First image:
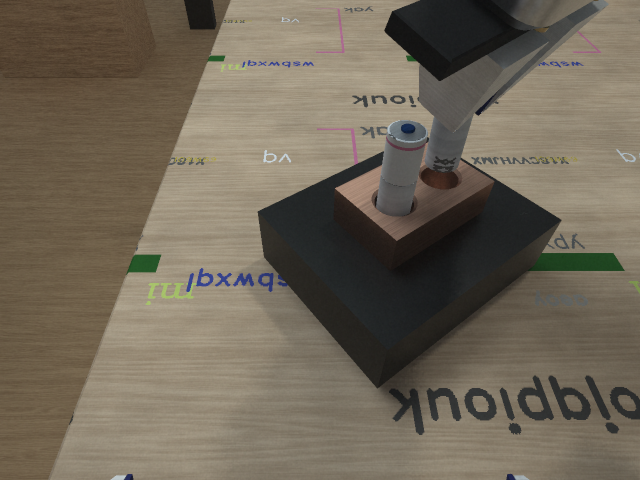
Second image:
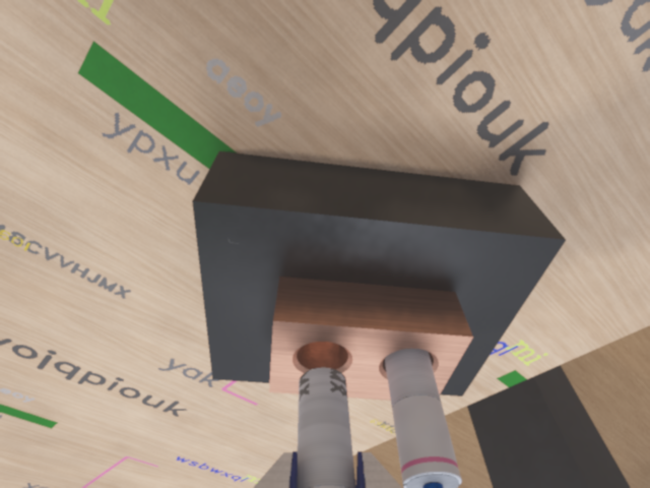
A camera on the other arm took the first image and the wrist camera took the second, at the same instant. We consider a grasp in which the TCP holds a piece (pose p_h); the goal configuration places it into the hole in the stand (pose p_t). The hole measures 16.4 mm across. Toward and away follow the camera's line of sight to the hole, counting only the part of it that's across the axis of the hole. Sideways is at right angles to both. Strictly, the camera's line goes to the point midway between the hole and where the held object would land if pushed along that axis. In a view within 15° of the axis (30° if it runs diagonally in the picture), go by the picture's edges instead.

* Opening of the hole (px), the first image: [440, 175]
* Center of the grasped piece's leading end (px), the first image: [441, 162]
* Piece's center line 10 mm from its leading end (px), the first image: [446, 143]
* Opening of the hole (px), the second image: [322, 360]
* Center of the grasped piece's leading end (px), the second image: [322, 380]
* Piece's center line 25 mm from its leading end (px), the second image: [325, 472]
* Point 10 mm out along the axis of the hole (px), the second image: [322, 390]
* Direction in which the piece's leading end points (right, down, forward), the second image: [-0.04, -0.61, 0.79]
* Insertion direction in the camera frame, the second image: [0.00, -0.62, 0.79]
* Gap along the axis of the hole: 6.3 mm
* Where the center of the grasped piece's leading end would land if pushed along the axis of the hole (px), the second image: [322, 362]
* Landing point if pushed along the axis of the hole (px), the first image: [438, 174]
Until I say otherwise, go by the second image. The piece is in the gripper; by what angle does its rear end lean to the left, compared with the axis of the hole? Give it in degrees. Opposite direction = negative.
-2
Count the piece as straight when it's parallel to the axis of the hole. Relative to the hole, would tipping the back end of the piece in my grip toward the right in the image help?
No
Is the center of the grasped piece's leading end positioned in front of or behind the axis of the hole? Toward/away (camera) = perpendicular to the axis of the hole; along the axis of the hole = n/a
Behind
